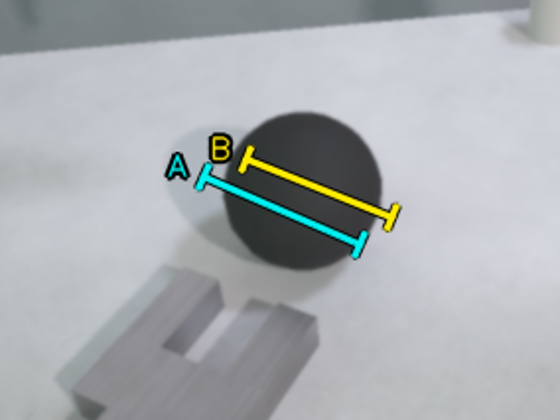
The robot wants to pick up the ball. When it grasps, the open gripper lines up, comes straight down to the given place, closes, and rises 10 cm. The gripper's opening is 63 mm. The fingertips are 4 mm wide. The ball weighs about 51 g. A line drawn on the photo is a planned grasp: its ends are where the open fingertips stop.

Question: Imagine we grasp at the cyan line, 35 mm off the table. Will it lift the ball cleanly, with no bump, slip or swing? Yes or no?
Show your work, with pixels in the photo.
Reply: Open fingertips: [203, 176] and [359, 244]
Way in: clear.
The fingers overlap it by 14 mm from their tips.
They meet a corner or a slope.
That's too steep for friction to hold.
Answer: No
